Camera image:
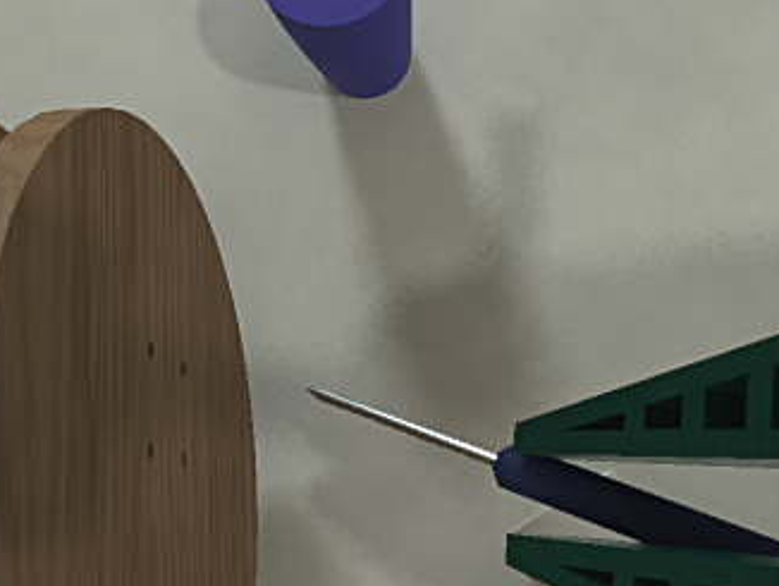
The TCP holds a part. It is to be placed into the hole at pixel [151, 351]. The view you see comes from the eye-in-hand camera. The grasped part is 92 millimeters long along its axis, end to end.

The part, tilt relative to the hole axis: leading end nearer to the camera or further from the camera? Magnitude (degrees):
further, 23°

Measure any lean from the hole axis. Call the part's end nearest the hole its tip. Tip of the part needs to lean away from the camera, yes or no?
No

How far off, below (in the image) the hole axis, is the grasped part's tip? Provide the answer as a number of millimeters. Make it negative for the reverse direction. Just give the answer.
6

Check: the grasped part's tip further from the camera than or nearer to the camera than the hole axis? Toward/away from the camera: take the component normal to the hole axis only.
nearer

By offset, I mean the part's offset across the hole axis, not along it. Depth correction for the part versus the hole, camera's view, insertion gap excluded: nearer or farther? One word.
farther

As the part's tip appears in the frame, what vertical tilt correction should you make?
Tip tilted down

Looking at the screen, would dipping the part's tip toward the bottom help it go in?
Yes

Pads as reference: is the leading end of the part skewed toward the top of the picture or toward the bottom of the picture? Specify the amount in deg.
up, 16°

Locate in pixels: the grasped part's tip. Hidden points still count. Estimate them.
[306, 388]

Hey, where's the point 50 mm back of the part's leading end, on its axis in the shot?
[602, 501]

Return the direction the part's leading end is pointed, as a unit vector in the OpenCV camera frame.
[-0.87, -0.33, 0.36]

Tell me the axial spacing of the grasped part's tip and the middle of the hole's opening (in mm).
25 mm

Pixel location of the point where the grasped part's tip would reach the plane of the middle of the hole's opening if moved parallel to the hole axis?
[147, 393]
